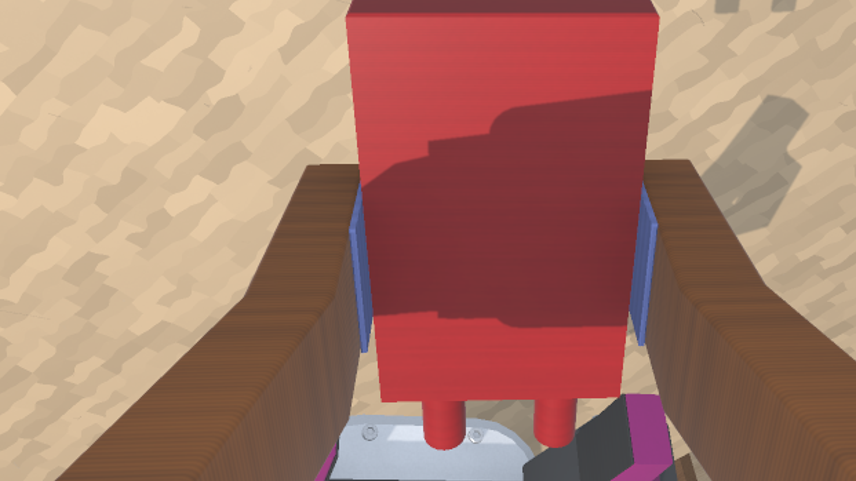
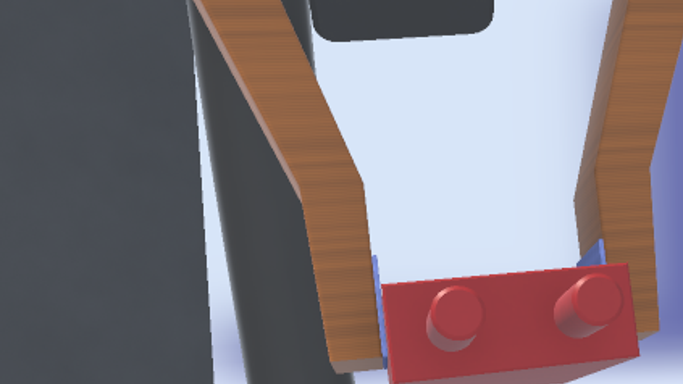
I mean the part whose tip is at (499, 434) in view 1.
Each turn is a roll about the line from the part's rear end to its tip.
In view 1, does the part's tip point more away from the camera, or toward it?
away
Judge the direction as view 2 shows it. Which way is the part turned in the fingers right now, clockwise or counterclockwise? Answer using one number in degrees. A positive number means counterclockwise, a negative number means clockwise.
1
